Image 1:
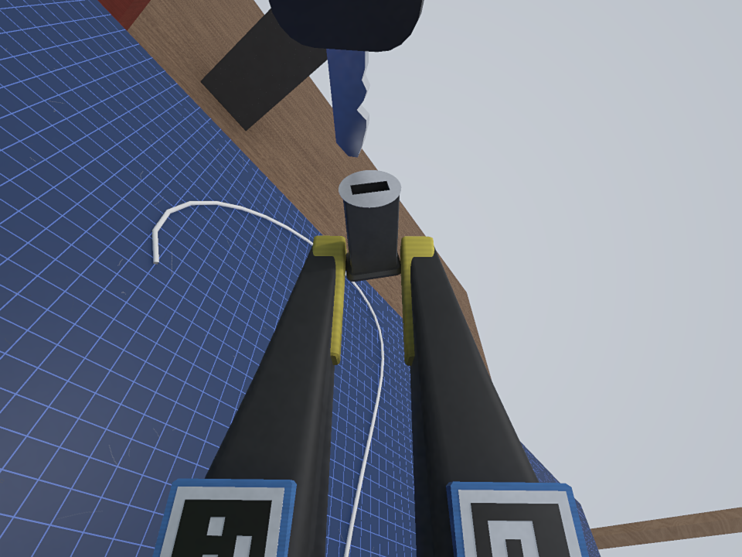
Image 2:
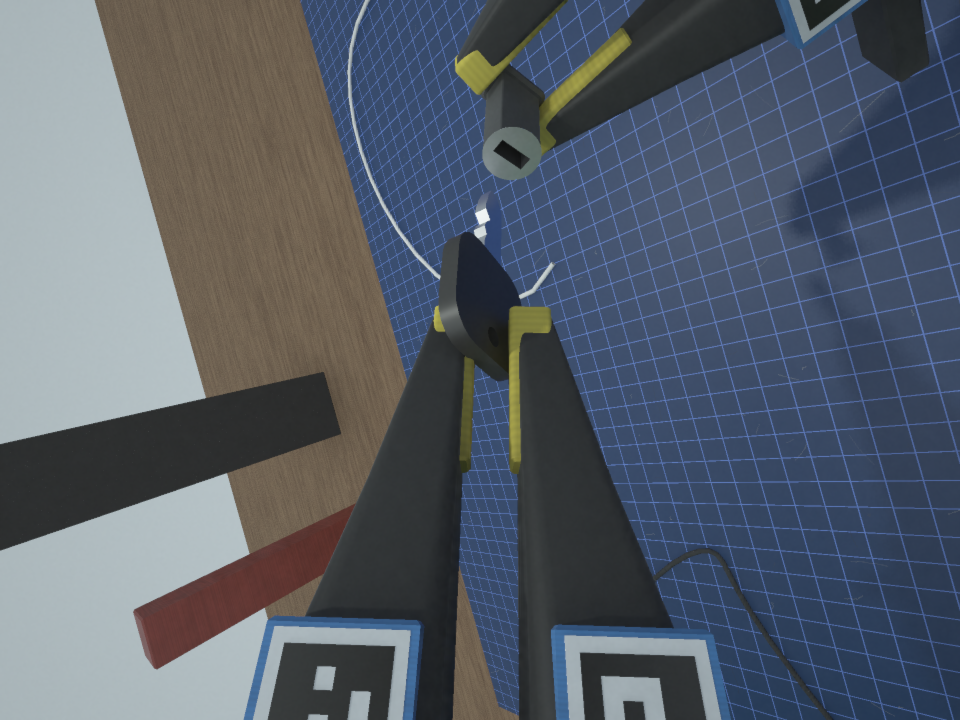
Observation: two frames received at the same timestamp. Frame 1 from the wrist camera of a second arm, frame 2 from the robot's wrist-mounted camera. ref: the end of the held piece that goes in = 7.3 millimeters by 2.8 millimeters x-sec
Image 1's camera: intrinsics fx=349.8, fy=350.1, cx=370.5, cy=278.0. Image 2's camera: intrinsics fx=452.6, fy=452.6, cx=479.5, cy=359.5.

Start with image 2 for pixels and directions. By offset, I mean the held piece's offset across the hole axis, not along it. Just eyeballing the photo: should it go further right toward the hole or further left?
It should go further right.
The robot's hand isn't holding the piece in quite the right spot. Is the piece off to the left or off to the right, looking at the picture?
It's off to the left.
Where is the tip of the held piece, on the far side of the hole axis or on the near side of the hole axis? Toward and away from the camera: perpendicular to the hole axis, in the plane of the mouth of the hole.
Far side
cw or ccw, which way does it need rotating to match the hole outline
ccw
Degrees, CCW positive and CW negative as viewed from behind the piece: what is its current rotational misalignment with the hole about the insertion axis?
-23.0°
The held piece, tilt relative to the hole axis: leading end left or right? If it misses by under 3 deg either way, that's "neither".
neither
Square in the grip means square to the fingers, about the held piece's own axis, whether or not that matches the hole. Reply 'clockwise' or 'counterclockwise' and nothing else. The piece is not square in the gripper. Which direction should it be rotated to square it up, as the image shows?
clockwise
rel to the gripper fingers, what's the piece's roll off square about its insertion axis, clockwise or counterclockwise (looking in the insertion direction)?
counterclockwise
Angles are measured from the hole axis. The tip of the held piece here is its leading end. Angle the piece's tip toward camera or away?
toward
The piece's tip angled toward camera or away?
away
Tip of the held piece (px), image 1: (354, 153)
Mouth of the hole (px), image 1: (369, 187)
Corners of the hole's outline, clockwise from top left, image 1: (350, 185), (386, 180), (390, 190), (352, 195)
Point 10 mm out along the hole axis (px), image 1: (368, 143)
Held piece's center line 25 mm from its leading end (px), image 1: (346, 21)
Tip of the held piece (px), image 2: (488, 195)
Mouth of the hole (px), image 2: (511, 154)
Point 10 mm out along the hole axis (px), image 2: (511, 184)
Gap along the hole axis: 2.0 mm
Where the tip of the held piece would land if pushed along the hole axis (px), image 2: (489, 190)
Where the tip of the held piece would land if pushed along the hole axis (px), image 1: (355, 161)
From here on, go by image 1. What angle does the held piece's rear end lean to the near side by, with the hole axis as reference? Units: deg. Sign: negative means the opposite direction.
2.0
